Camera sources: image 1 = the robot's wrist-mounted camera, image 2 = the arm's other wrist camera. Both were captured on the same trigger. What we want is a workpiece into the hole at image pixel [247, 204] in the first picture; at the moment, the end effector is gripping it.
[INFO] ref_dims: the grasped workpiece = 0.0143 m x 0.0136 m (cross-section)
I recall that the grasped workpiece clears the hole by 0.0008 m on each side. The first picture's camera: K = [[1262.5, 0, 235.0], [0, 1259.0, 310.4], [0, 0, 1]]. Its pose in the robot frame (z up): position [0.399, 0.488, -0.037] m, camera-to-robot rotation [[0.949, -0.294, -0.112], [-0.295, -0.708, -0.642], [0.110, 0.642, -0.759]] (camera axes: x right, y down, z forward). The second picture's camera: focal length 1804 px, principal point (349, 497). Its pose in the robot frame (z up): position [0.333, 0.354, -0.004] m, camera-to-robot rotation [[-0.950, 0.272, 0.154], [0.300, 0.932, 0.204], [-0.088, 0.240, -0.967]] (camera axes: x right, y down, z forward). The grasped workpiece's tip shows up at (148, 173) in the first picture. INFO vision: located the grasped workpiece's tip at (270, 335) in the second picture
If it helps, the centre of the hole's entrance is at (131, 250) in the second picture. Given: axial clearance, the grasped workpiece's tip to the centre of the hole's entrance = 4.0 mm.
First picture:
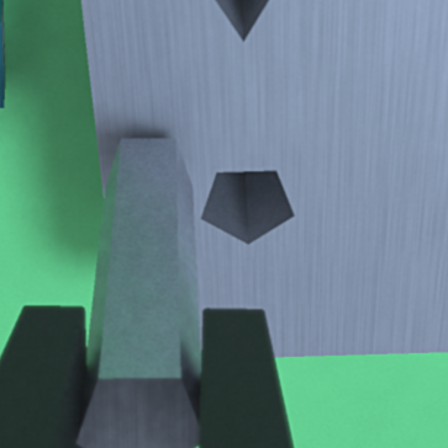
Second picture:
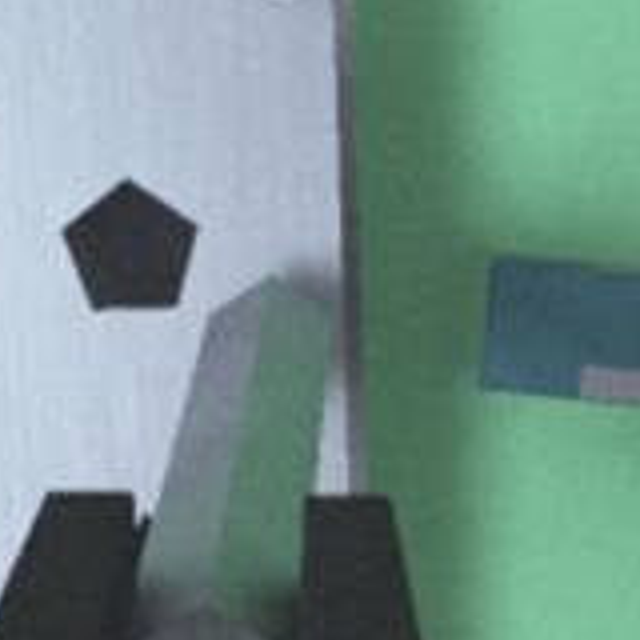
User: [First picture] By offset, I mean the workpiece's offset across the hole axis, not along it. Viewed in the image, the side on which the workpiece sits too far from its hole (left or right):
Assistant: Left
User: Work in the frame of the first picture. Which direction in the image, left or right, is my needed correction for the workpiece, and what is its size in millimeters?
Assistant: Right, 16.4 mm
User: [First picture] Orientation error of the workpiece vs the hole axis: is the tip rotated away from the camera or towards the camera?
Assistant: Away
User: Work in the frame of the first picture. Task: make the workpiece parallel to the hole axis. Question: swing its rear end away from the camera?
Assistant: Yes
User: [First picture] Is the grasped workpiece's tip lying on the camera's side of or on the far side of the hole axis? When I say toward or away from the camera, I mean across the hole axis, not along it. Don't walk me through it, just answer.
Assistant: Camera's side
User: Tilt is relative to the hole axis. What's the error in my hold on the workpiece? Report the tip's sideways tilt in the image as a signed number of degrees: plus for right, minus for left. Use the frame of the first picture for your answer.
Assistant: -2°
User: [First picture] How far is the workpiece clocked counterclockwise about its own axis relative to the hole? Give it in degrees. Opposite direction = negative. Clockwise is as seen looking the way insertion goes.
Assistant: -3
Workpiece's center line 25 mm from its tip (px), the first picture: (146, 236)
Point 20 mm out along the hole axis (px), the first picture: (250, 278)
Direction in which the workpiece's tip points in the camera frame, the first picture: [-0.05, -0.47, 0.88]
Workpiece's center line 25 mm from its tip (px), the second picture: (254, 423)
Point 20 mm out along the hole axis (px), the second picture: (109, 270)
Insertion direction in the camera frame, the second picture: [0.00, -0.24, 0.97]
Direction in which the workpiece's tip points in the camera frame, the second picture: [0.03, -0.44, 0.90]
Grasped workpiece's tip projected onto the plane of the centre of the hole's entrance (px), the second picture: (272, 330)
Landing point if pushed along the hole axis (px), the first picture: (149, 159)
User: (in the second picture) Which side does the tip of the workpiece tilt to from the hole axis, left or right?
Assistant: Right
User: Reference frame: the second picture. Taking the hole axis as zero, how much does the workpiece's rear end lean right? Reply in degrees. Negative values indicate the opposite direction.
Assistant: -2
